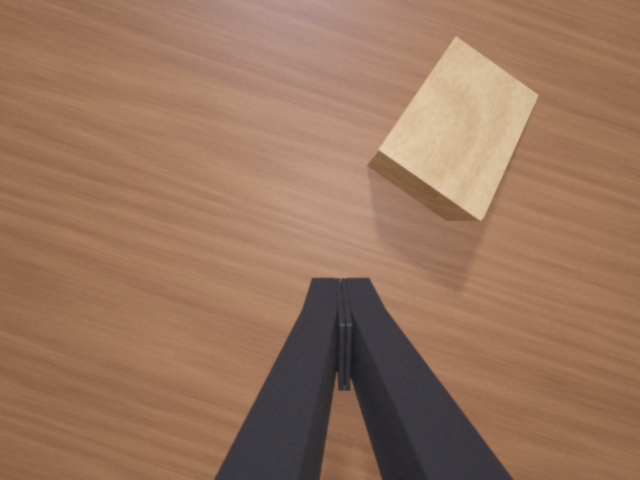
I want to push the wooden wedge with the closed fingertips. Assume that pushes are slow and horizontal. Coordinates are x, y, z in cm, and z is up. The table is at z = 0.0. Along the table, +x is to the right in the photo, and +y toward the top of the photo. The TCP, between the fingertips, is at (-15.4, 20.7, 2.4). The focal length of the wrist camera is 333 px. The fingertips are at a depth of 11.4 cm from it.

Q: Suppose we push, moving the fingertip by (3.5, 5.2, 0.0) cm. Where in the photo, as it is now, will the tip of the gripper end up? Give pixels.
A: (446, 152)

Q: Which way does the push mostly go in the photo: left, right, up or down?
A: up

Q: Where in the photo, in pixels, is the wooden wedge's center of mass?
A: (447, 142)

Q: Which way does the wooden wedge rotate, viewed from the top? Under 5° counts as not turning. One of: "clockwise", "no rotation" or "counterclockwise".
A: no rotation

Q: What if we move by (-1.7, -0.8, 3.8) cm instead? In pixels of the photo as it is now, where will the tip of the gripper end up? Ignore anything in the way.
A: (274, 381)
